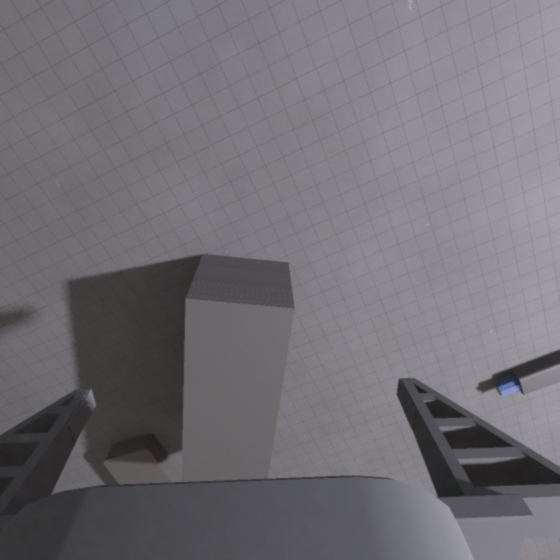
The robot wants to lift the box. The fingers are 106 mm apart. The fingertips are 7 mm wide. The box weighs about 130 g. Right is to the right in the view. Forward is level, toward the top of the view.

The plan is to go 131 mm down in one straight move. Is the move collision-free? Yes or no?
No
